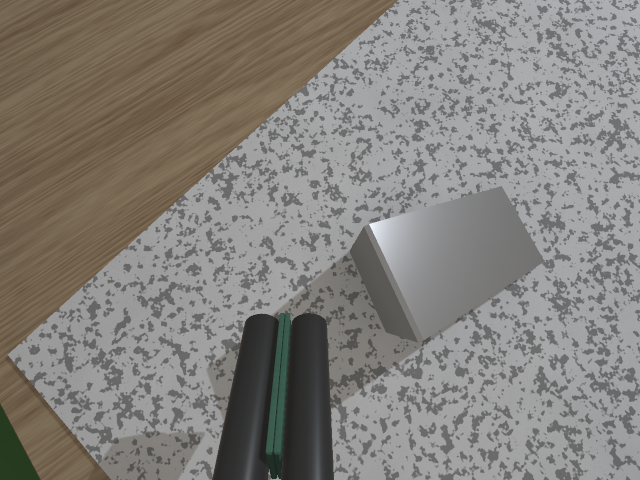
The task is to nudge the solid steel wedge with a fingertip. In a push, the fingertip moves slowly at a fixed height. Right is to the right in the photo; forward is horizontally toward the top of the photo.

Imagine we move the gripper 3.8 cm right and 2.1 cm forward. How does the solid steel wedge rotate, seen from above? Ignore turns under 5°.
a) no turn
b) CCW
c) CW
a

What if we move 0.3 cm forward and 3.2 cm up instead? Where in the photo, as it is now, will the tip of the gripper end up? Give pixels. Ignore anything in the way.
(274, 321)

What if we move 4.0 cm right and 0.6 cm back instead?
(403, 345)

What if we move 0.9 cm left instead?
(260, 327)
